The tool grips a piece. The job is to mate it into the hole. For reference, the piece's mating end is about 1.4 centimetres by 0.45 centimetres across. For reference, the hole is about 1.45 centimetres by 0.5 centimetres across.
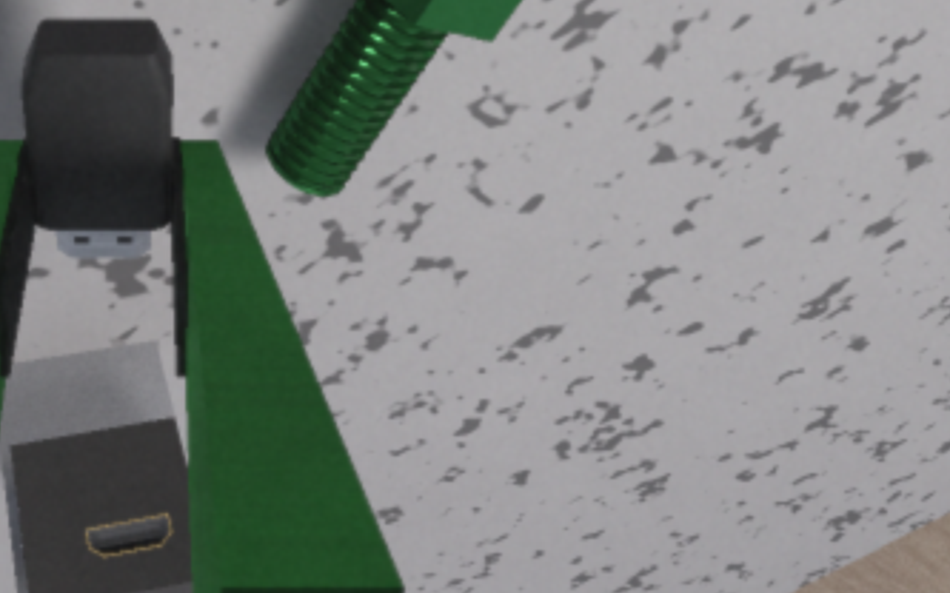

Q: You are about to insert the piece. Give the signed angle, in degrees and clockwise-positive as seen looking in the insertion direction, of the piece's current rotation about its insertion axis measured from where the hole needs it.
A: +11.6°

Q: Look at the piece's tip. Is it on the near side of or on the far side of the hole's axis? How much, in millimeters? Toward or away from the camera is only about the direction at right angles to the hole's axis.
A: far side, 12 mm

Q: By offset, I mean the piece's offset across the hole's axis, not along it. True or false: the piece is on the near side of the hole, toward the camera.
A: False

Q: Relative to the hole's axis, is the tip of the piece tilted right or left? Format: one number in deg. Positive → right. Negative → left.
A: 1.0
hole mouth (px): (129, 536)
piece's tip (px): (104, 247)
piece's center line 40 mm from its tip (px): (96, 40)
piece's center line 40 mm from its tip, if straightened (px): (102, 41)
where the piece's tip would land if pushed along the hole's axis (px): (107, 474)
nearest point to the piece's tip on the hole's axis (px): (132, 313)
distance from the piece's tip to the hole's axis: 13 mm
